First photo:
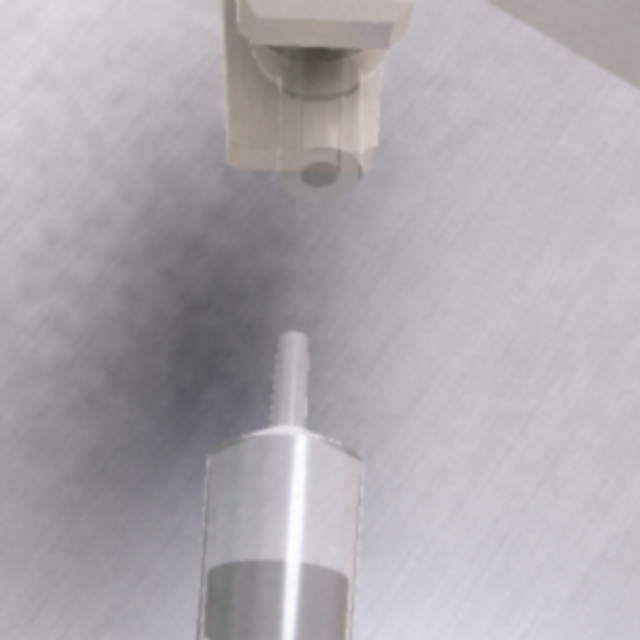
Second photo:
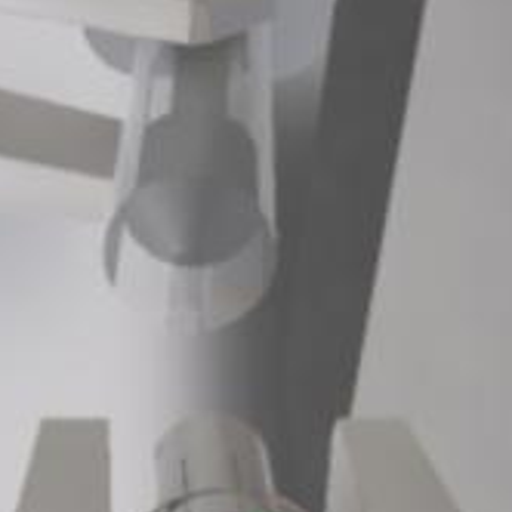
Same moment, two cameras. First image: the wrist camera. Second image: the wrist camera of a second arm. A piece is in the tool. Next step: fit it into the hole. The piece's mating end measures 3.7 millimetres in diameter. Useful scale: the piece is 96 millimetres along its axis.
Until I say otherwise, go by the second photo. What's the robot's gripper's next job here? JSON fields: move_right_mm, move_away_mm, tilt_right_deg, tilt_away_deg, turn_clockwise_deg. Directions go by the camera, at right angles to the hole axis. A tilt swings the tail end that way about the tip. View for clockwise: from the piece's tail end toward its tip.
{"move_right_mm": 0.7, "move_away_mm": 2.7, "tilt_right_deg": -5, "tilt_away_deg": 2, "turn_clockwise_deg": 0}
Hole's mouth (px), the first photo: (320, 174)
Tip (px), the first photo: (293, 338)
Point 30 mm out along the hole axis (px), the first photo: (316, 455)
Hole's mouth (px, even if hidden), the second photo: (209, 464)
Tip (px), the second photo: (184, 322)
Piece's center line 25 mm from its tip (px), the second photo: (193, 196)
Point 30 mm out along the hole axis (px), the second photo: (188, 291)
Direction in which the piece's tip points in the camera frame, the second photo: [-0.08, 0.54, -0.84]
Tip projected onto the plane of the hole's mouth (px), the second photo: (196, 433)
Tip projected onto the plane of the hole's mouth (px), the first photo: (296, 167)

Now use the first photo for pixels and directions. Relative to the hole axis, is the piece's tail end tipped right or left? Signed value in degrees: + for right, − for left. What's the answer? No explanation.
-3

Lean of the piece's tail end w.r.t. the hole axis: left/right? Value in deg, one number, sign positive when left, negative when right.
3
